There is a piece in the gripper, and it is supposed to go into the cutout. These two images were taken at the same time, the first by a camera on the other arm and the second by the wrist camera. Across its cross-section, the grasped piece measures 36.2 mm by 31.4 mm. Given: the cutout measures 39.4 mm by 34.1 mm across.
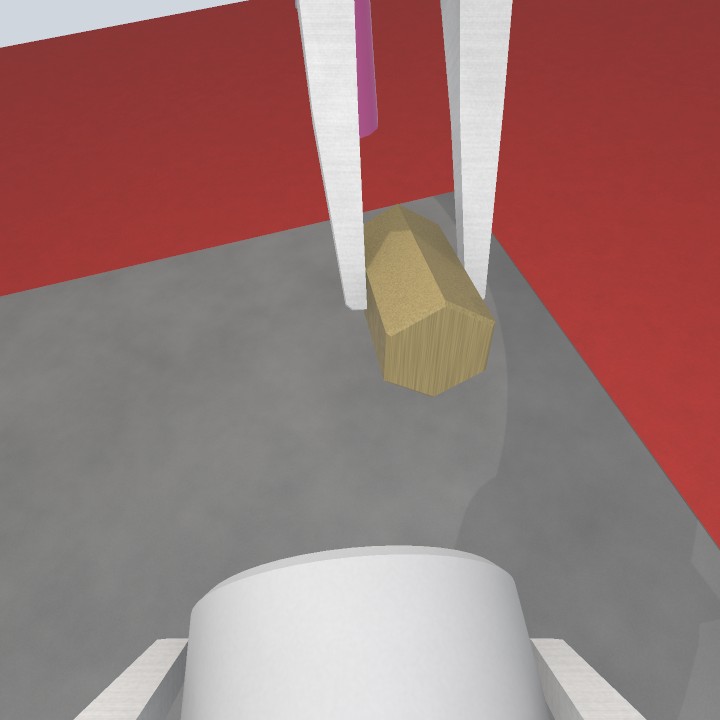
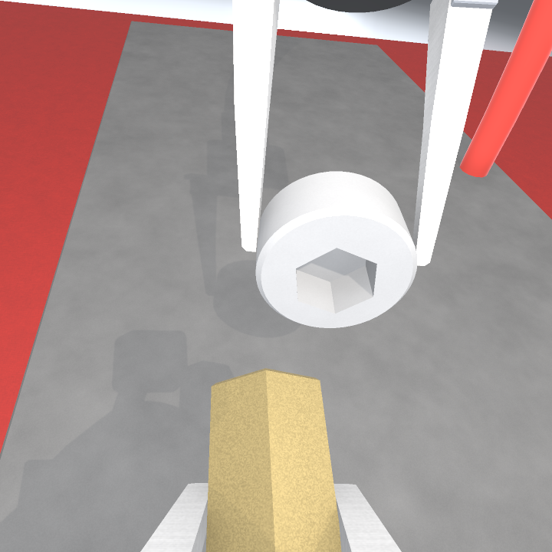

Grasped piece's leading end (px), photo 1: (439,354)
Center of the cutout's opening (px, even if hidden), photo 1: (354,601)
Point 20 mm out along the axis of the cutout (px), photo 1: (347,516)
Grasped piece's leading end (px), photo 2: (265,391)
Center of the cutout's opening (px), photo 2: (335,283)
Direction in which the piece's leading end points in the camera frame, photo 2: [-0.06, -0.80, 0.60]
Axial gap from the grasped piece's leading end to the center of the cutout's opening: 61.2 mm
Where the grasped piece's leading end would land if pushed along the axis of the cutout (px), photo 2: (268,262)
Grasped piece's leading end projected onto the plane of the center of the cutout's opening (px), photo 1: (490,574)

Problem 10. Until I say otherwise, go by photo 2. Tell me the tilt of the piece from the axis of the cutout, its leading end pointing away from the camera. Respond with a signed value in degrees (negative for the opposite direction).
-11

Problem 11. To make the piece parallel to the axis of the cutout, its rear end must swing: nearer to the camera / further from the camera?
Nearer

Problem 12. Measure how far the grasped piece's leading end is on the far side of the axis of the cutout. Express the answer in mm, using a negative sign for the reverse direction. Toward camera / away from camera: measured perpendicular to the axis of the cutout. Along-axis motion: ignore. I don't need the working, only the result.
-14.4

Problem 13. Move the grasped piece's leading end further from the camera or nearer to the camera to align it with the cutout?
Further

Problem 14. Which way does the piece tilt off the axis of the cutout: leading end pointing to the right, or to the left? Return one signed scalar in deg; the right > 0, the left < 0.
-3

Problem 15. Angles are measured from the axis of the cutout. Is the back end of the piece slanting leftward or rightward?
It slants rightward.

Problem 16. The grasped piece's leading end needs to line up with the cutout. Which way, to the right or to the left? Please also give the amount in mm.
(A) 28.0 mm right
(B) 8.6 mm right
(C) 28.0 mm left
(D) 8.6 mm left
A

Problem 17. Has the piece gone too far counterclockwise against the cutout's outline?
No

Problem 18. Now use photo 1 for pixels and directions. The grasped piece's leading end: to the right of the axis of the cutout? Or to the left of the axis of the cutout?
Right

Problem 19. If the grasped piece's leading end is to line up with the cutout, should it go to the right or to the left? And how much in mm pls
Left, 30.7 mm
